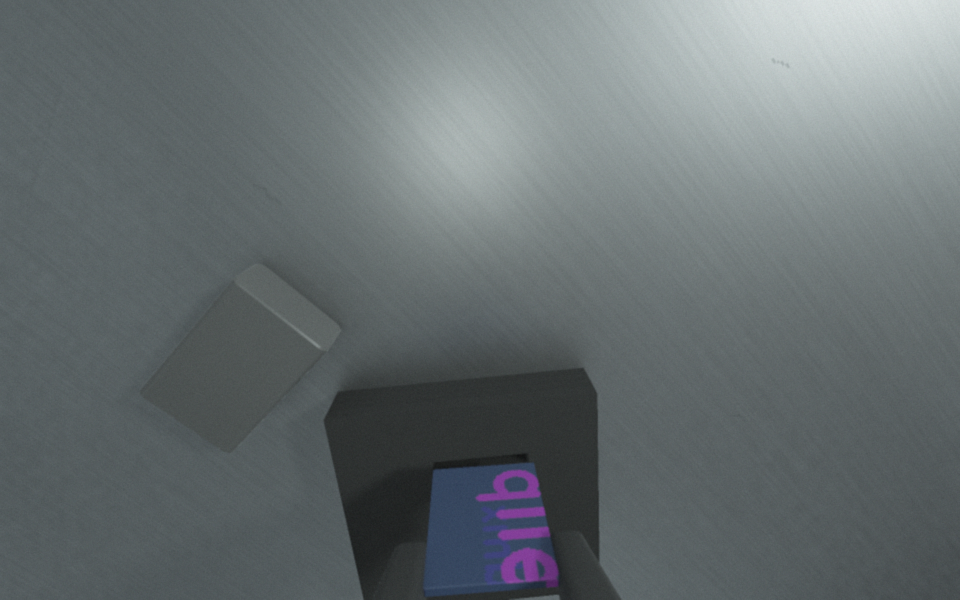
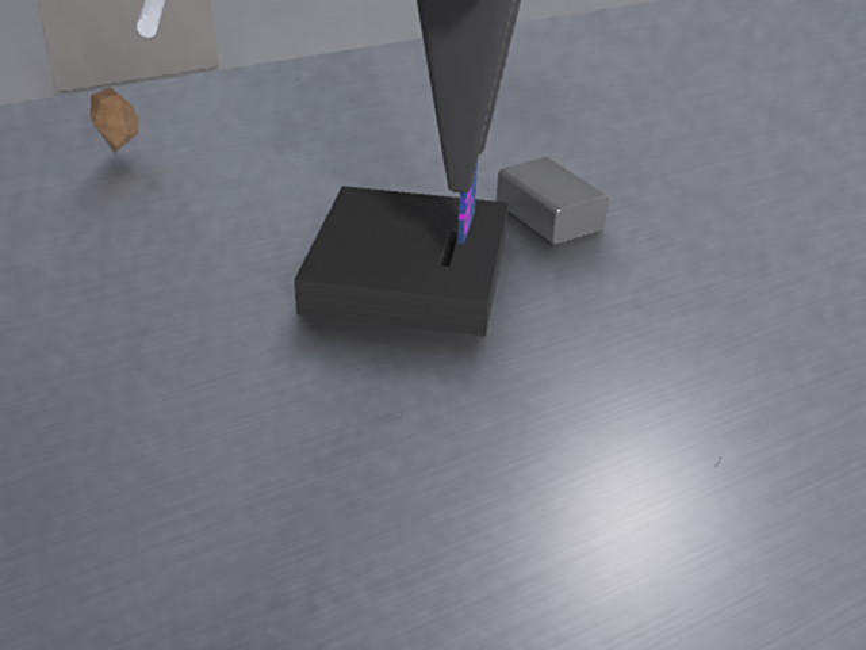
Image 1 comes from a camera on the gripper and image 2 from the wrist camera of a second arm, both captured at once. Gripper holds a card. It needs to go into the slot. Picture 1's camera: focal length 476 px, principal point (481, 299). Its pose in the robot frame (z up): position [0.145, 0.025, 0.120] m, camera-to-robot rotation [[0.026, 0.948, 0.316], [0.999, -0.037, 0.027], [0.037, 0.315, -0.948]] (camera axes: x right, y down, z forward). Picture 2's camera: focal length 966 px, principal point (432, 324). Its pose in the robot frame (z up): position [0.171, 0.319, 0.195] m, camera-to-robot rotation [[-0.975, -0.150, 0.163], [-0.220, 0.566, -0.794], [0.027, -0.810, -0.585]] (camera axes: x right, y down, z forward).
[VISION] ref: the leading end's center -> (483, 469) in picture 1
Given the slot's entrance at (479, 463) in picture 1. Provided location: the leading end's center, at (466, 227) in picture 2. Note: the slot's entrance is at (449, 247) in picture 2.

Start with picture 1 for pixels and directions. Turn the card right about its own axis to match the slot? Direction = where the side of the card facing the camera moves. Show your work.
Across its leading end, its midline runs from (433, 472) to (533, 465)
Matched to the slot, that would run from (434, 474) to (533, 464)
So it's rolled about 2° right
So: no

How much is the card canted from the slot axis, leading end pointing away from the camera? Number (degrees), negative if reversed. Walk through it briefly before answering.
If it were straight, the card would be seen about 38° from end-on
It's seen about 38° from end-on
Its rear end leans 38 - 38 = 0°
So: 0

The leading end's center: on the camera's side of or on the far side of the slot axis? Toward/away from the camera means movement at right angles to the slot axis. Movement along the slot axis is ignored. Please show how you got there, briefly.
Picture 1: leading end at (483, 469), slot at (479, 463)
Picture 2: leading end at (466, 227), slot at (449, 247)
Let g be the gap along the axis, d the offset away from picture 1's camera, and s the offset to the right in picture 1
s ≈ 0.9 mm
In picture 1 it looks 1.3 mm out along the axis: 0.61 g + 0.79 d = 1.3
In picture 2 it looks 7.4 mm out along the axis: 0.86 g + 0.08 d - 0.51 s = 7.4
Solving: g = 9.7 mm, d = -5.8 mm
So: camera's side
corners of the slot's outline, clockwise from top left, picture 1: (432, 463), (526, 454), (527, 463), (433, 473)
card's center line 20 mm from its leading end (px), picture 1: (488, 534)
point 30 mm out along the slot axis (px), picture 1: (484, 558)
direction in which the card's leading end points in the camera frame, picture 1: [-0.04, -0.31, 0.95]
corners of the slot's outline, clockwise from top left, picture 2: (450, 230), (458, 230), (448, 266), (440, 265)
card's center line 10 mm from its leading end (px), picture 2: (467, 202)
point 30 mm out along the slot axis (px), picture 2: (453, 172)
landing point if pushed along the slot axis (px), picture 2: (465, 250)
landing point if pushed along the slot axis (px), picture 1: (482, 444)
